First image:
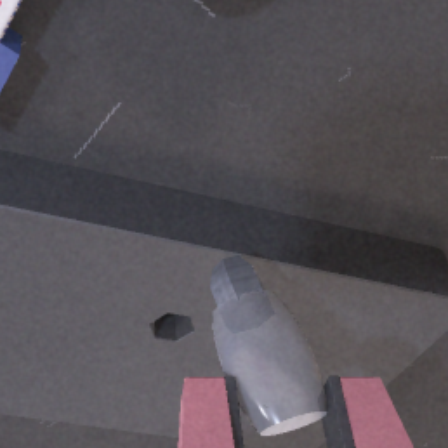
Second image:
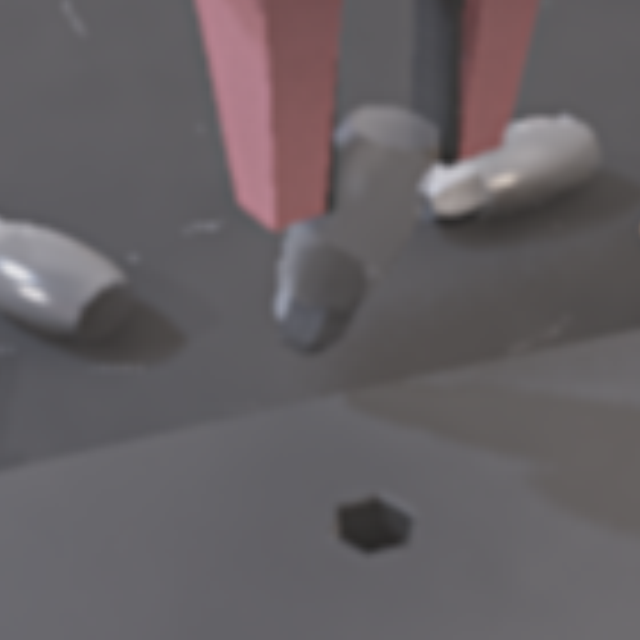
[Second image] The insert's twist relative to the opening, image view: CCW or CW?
CCW
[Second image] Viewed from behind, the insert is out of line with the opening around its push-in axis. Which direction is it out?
Counterclockwise
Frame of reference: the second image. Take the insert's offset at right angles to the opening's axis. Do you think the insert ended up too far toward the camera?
No
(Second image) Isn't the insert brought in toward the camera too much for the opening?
No
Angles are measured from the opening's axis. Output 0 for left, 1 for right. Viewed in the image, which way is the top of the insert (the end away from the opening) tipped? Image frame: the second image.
1
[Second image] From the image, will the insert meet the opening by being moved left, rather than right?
No
